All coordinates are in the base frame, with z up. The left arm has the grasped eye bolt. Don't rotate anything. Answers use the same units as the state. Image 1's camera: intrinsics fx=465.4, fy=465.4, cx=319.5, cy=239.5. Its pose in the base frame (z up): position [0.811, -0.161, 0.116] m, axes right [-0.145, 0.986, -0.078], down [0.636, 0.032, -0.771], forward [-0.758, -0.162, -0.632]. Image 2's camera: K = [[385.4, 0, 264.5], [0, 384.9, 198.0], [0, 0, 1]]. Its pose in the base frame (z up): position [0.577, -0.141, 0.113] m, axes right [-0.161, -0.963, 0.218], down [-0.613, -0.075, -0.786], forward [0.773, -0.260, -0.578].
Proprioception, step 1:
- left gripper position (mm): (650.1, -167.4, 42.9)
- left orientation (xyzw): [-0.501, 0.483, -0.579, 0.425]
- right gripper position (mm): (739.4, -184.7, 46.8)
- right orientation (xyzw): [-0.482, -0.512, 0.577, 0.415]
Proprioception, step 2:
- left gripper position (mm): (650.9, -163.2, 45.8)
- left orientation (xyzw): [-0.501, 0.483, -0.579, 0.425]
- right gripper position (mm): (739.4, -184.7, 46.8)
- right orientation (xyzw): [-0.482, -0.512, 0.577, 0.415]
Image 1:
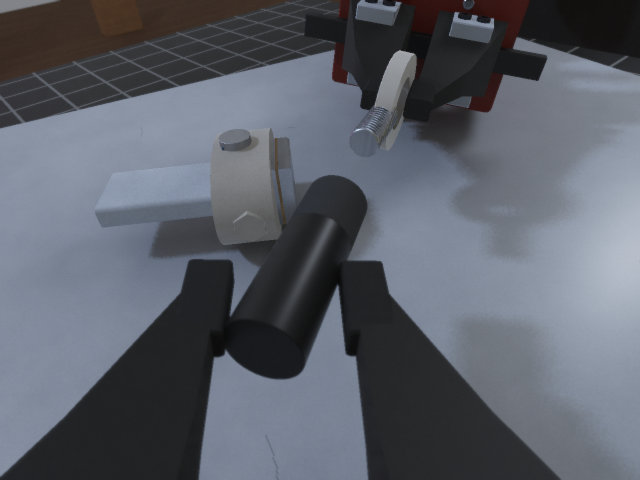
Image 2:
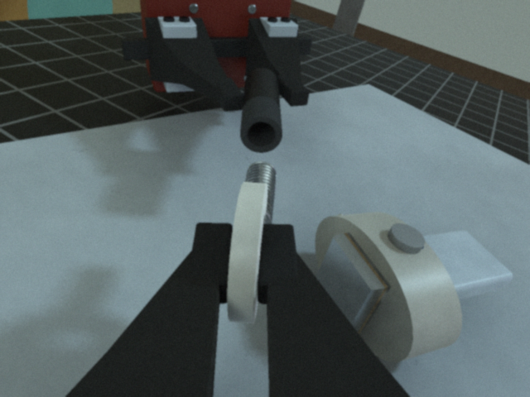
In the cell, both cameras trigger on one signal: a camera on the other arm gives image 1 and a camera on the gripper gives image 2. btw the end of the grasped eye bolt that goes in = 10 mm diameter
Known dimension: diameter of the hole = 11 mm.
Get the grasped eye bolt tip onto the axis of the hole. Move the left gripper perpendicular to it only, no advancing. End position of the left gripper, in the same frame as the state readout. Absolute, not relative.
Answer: (650.9, -163.5, 43.2)
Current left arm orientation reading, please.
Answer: [-0.501, 0.483, -0.579, 0.425]
